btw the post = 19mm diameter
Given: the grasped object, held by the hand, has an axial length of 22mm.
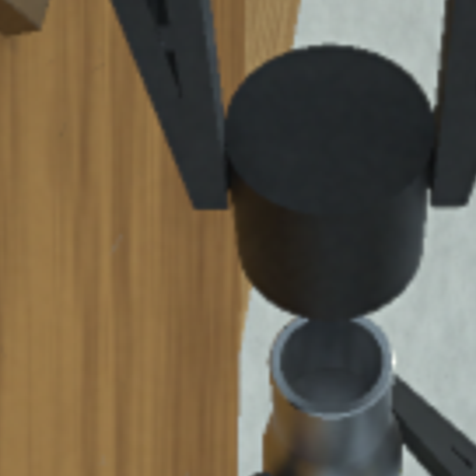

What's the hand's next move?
It's lined up and straight, so guide it straight on.
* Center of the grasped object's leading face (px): [330, 242]
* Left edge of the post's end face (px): [268, 361]
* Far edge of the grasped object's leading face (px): [329, 166]
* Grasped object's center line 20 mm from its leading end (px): [329, 137]
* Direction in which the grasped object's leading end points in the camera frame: [0.01, 0.37, 0.93]
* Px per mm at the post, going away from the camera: 5.8
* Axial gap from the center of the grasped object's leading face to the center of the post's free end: 29.6 mm
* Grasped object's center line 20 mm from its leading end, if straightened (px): [329, 137]
